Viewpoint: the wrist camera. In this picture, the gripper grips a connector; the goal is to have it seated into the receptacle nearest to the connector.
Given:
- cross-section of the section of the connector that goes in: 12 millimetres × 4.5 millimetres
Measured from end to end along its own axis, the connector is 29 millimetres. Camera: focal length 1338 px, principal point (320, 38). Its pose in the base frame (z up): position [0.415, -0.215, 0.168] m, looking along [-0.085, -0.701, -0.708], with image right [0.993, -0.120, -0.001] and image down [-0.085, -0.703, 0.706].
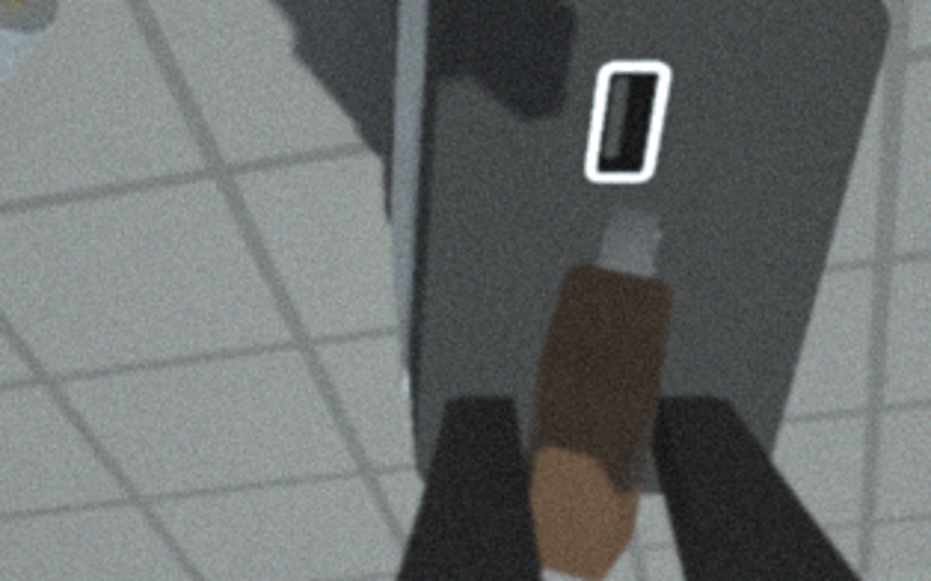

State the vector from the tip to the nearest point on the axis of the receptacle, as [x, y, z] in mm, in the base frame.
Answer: [3.0, 2.7, -0.6]
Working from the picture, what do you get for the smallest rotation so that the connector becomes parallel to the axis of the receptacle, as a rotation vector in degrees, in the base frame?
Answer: [5, 18, -4]
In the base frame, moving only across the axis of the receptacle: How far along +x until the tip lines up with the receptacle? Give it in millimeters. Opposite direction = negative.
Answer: 3.0
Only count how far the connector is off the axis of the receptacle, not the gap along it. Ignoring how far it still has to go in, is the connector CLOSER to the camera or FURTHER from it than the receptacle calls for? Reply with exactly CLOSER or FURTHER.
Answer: FURTHER
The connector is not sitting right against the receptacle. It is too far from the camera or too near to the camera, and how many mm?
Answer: Too far from the camera, by 2.1 mm.
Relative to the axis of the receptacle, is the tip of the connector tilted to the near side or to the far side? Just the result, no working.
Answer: far side
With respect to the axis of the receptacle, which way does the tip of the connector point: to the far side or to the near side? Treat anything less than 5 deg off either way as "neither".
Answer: far side
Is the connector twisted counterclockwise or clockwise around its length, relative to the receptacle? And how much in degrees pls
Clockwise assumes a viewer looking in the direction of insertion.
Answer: 0 deg
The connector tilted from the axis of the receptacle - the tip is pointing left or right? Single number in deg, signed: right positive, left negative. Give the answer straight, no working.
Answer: 16
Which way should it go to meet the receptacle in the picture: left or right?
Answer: Right
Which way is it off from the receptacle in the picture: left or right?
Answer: Left
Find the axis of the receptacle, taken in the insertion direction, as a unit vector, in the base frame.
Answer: [-0.03, -0.20, -0.98]
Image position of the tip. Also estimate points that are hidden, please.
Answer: (627, 262)
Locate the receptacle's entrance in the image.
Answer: (626, 123)
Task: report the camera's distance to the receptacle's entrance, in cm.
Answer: 13.3 cm
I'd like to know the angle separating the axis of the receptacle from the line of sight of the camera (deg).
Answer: 39 deg
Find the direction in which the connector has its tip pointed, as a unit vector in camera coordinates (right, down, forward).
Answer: [0.32, -0.47, 0.82]
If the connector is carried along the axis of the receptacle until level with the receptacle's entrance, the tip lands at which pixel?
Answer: (595, 149)
